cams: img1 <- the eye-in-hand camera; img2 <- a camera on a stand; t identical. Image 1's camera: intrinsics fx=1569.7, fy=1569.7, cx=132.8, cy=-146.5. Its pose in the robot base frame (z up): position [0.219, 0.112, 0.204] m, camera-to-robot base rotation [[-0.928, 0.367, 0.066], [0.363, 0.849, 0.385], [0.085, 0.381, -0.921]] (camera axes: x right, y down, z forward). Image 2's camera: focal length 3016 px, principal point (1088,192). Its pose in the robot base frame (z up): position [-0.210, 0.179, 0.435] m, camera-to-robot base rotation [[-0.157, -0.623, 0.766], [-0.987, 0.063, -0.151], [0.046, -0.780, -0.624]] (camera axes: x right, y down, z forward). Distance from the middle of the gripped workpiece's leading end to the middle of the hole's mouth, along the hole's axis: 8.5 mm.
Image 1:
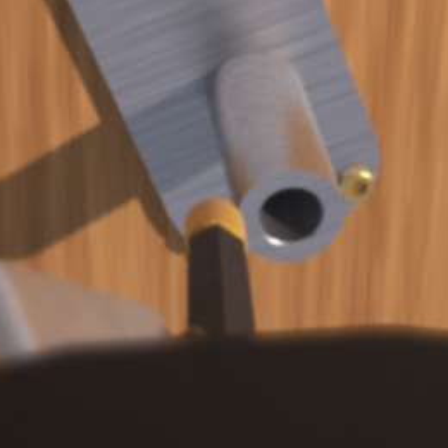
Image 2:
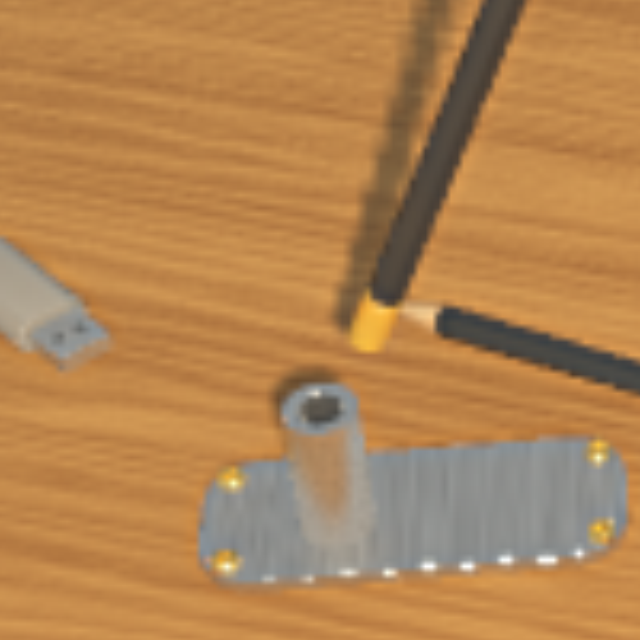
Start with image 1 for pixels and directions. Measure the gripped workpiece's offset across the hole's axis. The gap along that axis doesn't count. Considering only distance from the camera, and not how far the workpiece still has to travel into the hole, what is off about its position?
It is too close to the camera
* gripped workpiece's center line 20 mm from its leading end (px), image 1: (216,272)
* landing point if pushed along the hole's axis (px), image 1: (205,186)
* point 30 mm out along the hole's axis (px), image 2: (302,290)
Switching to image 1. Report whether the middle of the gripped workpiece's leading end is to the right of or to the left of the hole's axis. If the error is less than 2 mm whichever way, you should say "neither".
left
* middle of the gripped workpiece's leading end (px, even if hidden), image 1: (213,225)
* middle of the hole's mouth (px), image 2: (320,408)
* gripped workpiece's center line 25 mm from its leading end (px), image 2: (403,248)
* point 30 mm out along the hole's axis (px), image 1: (337,372)
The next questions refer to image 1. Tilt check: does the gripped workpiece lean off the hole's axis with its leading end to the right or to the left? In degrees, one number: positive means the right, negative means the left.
+1.5
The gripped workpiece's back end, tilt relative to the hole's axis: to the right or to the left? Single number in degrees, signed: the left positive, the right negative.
+1.5
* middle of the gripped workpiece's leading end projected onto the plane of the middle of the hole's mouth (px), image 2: (370,374)
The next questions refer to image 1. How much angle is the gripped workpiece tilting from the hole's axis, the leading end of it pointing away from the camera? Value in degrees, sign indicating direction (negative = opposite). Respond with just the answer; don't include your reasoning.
+22.0
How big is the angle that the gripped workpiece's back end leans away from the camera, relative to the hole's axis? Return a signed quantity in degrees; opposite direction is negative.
-22.0
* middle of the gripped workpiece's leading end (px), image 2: (365,342)
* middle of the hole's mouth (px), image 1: (291,216)
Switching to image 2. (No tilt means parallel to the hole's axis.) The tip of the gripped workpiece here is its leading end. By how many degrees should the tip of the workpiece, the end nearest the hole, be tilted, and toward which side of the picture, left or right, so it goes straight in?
21.7° to the right
